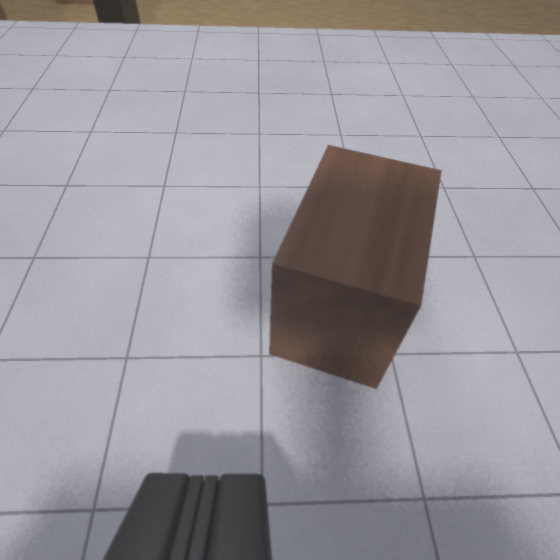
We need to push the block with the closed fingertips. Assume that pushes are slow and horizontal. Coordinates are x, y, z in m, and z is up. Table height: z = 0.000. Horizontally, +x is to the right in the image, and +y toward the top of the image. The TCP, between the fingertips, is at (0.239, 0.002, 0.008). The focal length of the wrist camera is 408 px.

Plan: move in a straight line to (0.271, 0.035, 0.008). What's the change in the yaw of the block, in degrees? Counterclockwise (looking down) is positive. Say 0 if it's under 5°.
22
